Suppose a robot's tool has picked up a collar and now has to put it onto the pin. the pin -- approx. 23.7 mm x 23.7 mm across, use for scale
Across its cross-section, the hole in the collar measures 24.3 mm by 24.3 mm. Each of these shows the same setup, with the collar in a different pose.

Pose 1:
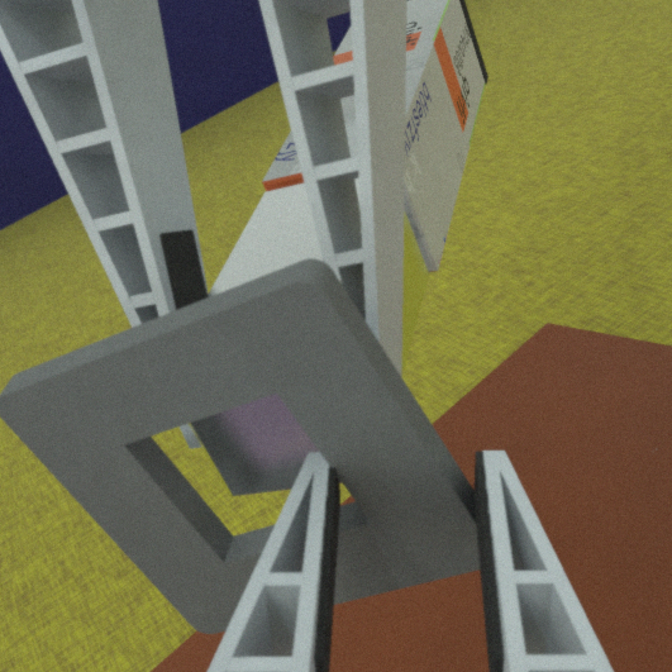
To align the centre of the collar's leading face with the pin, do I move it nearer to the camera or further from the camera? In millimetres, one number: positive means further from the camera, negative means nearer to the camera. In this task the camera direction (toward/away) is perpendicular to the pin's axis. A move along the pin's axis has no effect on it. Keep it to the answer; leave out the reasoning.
0.2
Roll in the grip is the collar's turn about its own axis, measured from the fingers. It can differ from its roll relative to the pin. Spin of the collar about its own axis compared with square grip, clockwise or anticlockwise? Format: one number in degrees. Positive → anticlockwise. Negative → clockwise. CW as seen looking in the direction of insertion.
27
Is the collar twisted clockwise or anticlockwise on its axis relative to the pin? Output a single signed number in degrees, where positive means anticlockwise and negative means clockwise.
9
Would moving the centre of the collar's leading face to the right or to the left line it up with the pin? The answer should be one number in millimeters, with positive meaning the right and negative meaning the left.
0.1
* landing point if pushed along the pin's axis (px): [266, 437]
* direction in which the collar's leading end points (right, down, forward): [0.14, -0.58, 0.80]

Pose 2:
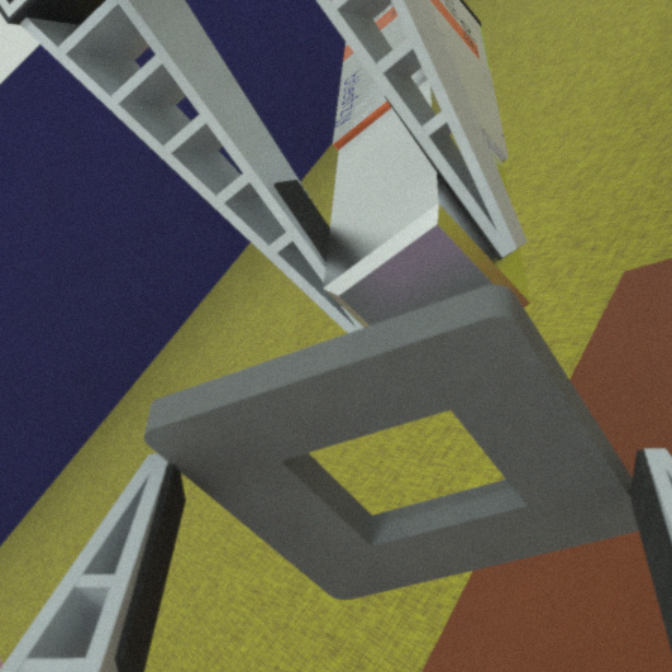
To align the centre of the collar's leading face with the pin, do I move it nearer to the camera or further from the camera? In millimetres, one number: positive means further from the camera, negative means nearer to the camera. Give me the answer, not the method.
-4.2
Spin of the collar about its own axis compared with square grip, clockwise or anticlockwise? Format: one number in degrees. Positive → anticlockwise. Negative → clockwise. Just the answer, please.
27
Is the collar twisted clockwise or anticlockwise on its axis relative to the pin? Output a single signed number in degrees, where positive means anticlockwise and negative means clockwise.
-12
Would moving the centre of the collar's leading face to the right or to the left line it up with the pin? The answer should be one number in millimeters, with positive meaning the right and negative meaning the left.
3.6
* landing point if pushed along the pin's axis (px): [405, 324]
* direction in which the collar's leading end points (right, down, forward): [0.02, -0.74, 0.68]

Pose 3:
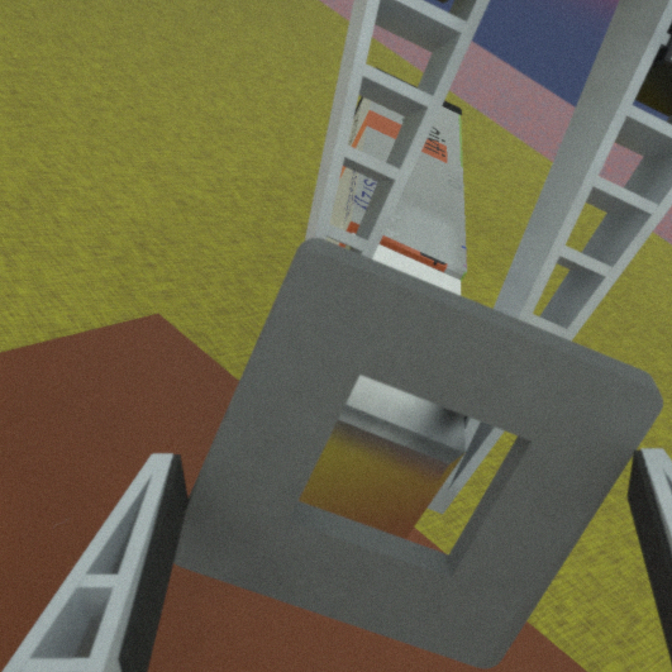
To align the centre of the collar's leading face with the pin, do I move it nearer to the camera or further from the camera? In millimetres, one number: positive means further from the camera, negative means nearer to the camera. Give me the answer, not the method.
17.6
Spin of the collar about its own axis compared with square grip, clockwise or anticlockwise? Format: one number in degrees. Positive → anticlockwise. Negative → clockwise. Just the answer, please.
-25
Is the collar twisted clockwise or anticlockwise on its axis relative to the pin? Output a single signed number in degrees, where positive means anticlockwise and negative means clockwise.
2
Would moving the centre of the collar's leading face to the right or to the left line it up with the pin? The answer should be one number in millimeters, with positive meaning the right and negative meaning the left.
-6.0
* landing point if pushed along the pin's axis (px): [409, 398]
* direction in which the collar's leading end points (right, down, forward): [-0.01, -0.42, 0.91]
